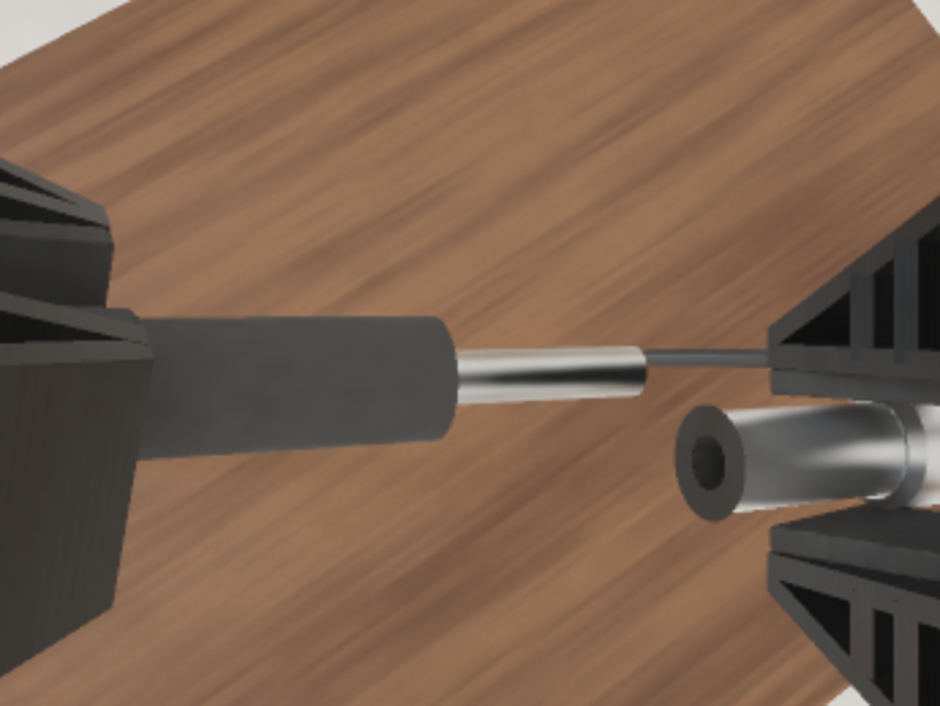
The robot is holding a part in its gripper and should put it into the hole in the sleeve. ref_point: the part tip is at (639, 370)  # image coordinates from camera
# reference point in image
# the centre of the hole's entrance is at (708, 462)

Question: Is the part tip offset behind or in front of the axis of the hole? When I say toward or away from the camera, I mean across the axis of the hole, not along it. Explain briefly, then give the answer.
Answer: Tip at (639, 370), hole at (708, 462)
Gap along the axis ≈ 7.9 mm
Pushed straight in, it lands at (717, 367)
Its miss has a component of 15.9 px toward the viewer
Scale that way ≈ 7.16 px/mm
Offset = 15.9 / 7.16 = 2.2 mm
Answer: In front
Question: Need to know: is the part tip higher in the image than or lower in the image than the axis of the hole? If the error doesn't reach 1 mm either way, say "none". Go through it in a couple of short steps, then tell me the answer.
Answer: Tip at (639, 370), hole at (708, 462)
Gap along the axis ≈ 7.9 mm
Pushed straight in, it lands at (717, 367)
Its miss has a component of 94.2 px toward the top of the picture
Scale that way ≈ 11.86 px/mm
Offset = 94.2 / 11.86 = 7.9 mm
Answer: Higher
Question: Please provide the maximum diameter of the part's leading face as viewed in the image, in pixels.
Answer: 35 px
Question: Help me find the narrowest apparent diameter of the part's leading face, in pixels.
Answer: 19 px
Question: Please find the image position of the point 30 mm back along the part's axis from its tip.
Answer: (266, 384)
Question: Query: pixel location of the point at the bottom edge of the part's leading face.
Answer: (640, 388)
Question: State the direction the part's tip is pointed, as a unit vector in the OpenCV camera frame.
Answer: [0.85, 0.00, 0.52]
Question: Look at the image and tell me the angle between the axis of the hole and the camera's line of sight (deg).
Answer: 53°
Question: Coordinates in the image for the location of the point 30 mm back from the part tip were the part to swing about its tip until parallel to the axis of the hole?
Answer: (266, 384)
